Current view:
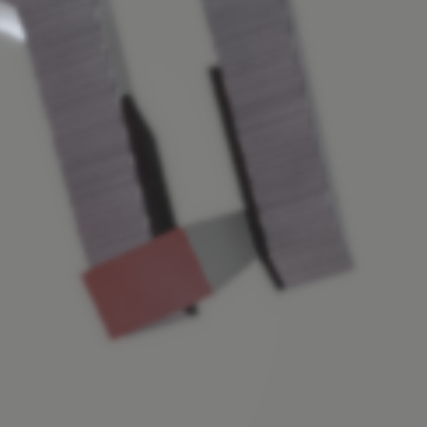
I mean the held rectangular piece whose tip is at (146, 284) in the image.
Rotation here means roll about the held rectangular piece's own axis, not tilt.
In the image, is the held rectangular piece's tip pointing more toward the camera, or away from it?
toward
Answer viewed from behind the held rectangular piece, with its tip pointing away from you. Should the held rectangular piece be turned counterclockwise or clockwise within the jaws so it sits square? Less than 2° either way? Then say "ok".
counterclockwise
